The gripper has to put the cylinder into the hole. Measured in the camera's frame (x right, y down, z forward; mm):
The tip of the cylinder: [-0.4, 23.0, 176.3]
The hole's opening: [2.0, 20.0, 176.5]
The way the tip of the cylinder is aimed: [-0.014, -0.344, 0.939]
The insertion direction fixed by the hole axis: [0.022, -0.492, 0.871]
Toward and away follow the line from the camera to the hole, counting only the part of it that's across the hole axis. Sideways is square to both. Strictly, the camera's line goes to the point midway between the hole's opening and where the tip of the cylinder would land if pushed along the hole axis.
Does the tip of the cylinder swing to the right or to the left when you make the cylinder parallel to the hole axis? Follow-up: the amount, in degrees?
Right, 1.8°
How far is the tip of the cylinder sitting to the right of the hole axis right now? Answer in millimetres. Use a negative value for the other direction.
-2.3
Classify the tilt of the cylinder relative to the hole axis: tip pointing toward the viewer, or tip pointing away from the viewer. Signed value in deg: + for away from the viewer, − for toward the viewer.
9.4
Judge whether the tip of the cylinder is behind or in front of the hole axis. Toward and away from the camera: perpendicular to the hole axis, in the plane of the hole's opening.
Behind
